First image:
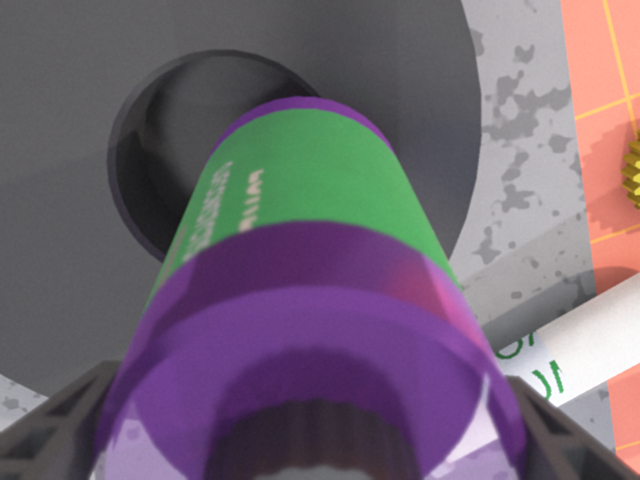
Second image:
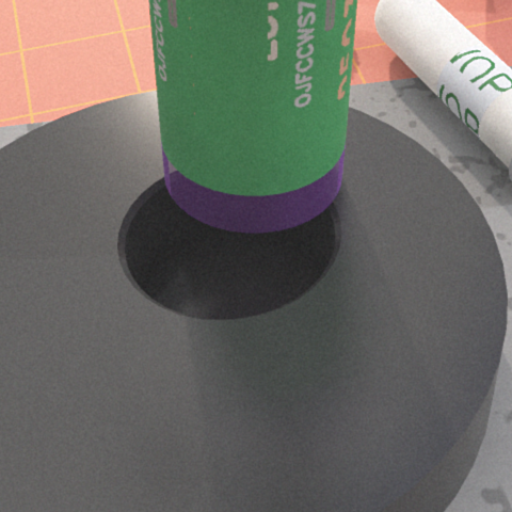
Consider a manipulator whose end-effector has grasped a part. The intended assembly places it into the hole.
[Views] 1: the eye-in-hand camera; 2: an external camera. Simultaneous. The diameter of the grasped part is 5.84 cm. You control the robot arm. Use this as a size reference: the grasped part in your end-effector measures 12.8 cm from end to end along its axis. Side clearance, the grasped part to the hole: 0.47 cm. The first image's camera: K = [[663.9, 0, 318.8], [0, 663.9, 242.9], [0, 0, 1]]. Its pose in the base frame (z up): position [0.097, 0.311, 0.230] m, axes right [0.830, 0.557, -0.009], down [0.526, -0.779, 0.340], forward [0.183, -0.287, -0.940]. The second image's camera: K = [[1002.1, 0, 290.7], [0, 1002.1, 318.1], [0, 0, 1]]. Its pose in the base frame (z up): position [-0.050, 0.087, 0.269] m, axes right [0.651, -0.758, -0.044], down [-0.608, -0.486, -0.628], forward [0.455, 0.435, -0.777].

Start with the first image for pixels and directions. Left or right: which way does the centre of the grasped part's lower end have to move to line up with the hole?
left
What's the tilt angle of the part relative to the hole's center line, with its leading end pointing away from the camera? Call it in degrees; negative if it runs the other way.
-2.8
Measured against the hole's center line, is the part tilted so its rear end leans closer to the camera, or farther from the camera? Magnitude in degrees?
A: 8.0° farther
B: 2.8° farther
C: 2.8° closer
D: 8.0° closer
B
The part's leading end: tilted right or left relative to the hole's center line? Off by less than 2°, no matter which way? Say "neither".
left
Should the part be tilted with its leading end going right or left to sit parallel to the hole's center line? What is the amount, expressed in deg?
3.5° right
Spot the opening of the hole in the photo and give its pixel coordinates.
(227, 174)
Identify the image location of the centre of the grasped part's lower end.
(302, 194)
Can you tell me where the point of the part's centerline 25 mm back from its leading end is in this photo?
(303, 227)
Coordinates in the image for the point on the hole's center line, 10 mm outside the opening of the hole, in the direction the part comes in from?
(222, 183)
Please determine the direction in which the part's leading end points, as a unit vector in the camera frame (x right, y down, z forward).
[-0.03, -0.40, 0.92]
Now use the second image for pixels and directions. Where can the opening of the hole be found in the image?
(229, 233)
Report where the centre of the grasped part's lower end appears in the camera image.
(253, 175)
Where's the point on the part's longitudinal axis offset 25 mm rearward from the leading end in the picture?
(253, 114)
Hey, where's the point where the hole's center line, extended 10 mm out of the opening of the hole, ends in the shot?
(226, 210)
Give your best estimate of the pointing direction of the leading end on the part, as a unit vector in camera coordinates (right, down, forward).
[-0.03, 0.65, 0.76]
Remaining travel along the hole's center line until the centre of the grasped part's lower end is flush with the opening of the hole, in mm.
4.4 mm
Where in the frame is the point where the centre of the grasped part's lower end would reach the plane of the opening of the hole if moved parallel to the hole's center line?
(254, 185)
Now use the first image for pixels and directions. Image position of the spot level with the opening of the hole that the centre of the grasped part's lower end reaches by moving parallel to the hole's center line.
(303, 190)
